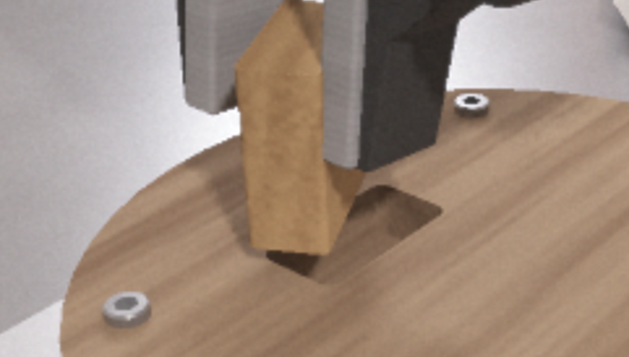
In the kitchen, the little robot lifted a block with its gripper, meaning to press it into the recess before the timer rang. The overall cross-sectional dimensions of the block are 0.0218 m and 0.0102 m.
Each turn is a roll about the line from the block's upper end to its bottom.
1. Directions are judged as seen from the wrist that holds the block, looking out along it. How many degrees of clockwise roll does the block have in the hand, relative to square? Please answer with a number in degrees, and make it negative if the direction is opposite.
-28
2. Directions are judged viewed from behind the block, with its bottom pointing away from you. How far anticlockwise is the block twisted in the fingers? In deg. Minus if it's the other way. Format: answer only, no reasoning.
28
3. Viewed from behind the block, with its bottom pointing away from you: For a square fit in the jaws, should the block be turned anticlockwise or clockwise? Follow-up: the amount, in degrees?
Clockwise, 28 degrees
